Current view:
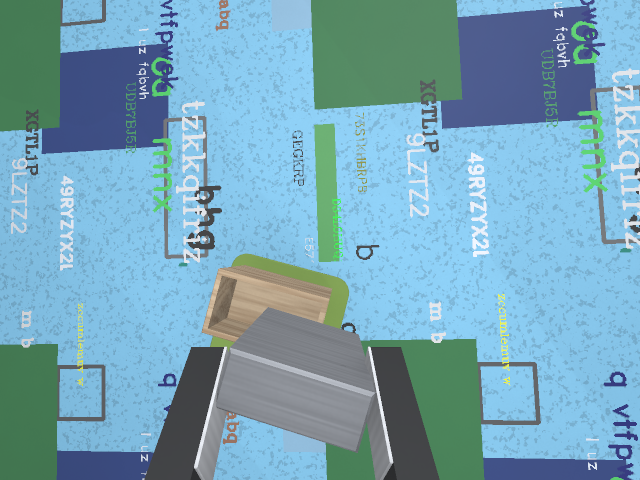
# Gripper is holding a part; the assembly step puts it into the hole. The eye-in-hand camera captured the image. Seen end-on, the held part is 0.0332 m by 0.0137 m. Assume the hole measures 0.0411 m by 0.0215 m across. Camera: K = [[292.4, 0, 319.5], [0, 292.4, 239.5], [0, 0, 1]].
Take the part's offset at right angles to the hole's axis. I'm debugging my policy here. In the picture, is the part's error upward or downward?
Downward
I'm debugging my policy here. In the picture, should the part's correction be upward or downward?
Upward
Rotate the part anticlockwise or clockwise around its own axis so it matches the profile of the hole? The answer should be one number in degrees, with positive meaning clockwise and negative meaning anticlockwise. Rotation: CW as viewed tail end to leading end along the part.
-2
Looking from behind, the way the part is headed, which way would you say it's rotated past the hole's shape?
Clockwise.
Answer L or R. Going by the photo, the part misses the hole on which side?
R
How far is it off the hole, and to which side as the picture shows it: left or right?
18 mm to the right
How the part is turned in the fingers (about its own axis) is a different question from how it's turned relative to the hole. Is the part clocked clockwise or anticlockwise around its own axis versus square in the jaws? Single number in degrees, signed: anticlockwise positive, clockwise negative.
-15
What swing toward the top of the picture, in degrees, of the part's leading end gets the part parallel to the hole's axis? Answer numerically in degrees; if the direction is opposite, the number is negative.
-3
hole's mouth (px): (264, 316)
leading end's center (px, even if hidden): (307, 338)
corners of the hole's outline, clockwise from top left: (221, 275), (322, 303), (308, 358), (207, 328)
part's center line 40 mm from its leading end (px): (293, 400)
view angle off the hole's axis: 19°
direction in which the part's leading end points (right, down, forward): [0.04, 0.00, 1.00]
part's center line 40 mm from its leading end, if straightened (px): (286, 392)
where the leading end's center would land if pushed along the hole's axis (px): (310, 332)
